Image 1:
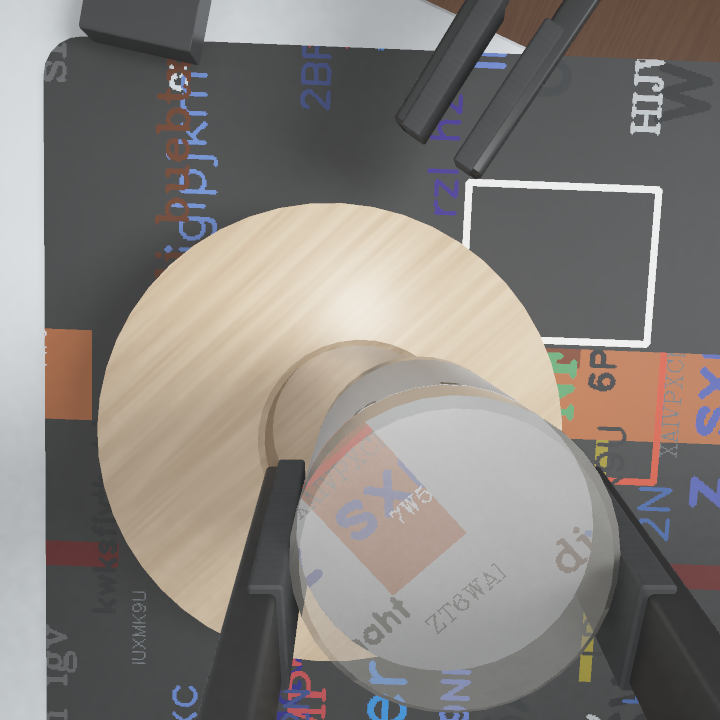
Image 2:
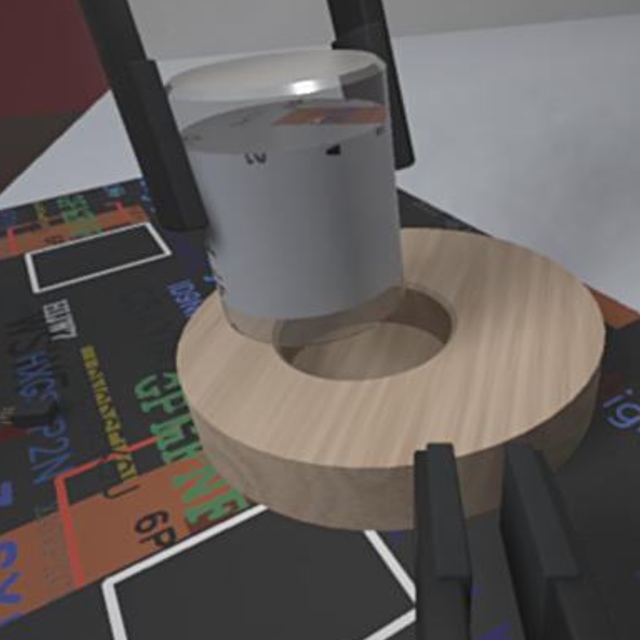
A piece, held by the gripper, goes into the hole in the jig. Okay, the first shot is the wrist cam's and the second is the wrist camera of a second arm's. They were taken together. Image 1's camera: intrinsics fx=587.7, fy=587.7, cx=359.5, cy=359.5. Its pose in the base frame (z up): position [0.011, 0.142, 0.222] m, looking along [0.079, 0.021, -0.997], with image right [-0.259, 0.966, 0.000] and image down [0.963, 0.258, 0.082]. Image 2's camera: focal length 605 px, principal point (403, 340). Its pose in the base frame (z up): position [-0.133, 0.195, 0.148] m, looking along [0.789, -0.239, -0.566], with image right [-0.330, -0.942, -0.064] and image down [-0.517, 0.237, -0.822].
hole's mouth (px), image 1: (360, 442)
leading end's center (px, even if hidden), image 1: (416, 455)
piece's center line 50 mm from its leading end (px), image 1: (438, 515)
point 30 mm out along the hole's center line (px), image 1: (360, 465)
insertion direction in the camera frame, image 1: [0.00, -0.08, 1.00]
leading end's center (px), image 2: (316, 299)
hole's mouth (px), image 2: (364, 323)
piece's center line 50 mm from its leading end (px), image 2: (290, 154)
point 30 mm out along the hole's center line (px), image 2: (355, 250)
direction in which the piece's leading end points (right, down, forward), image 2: [0.08, 0.83, 0.55]
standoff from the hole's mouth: 17.0 mm
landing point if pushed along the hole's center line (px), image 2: (323, 340)
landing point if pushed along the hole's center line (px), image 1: (412, 442)
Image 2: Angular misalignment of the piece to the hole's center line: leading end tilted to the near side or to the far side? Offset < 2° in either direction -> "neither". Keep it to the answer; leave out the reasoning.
neither
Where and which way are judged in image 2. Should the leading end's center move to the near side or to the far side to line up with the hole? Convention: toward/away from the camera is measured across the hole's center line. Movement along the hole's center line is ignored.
far side
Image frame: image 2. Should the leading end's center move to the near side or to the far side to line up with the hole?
far side
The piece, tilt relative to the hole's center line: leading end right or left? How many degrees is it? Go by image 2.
right, 1°
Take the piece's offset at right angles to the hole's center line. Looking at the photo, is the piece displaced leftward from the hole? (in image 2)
Yes
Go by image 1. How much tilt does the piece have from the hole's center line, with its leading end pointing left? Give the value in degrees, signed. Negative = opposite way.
0
